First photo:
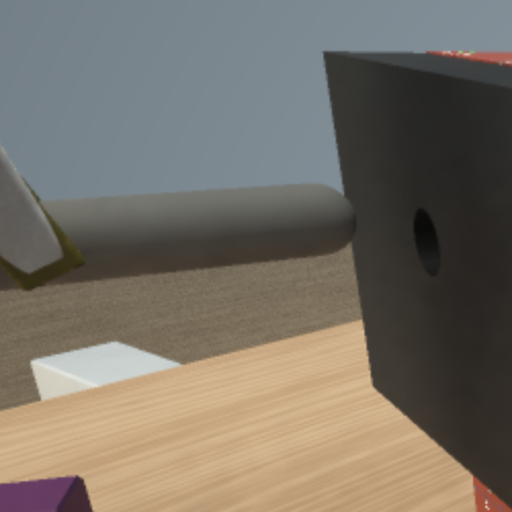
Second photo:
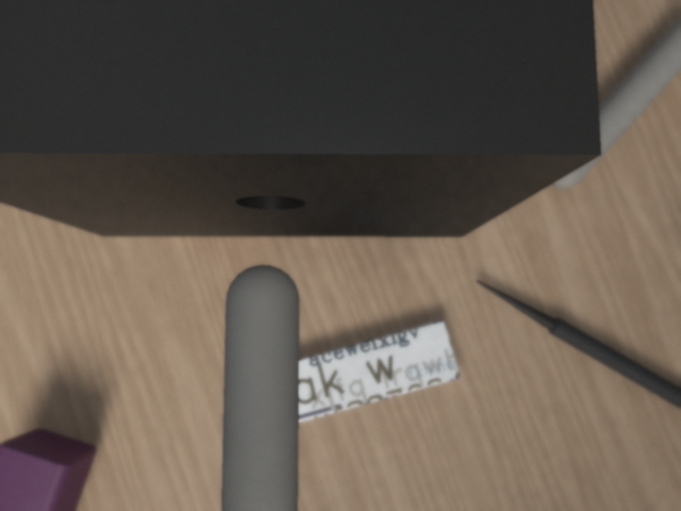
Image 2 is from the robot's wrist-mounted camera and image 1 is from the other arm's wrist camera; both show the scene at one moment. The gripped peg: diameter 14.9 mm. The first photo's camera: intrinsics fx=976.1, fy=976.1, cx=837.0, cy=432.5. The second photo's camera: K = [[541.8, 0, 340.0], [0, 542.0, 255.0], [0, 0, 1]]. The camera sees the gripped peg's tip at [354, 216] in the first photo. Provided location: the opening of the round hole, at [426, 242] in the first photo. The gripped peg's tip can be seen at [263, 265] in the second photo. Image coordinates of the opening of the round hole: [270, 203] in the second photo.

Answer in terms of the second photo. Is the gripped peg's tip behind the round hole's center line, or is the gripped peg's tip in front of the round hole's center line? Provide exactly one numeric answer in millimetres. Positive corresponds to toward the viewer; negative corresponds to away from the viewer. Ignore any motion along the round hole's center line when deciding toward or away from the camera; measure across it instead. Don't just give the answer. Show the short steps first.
The second photo: tip at [263, 265], round hole at [270, 203]
The first photo: tip at [354, 216], round hole at [426, 242]
Let g be the gap along the axis, d the offset away from the second photo's camera, and s the offset to the right in the second photo
s ≈ -1.4 mm
In the second photo it looks 12.7 mm out along the axis: 0.98 g + 0.2 d = 12.7
In the first photo it looks -7.0 mm across the axis (down is positive): 0.94 d + 0.34 s = -7.0
Solving: g = 14.4 mm, d = -6.9 mm
Answer: 6.9
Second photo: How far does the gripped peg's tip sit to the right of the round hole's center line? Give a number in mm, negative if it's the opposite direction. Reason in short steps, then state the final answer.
Tip at [263, 265], round hole at [270, 203]
Gap along the axis ≈ 14.4 mm
Pushed straight in, it lands at [264, 196]
Its miss has a component of 6.5 px to the left
Scale that way ≈ 4.72 px/mm
Offset = 6.5 / 4.72 = 1.4 mm
Answer: -1.4
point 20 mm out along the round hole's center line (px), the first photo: [331, 252]
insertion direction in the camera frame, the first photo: [0.75, -0.22, 0.62]
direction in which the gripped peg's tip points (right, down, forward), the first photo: [0.75, -0.23, 0.61]
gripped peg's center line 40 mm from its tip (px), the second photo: [260, 467]
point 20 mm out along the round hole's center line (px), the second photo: [269, 294]
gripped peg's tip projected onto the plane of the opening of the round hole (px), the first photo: [422, 210]
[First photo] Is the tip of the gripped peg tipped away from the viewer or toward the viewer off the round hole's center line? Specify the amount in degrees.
0 degrees
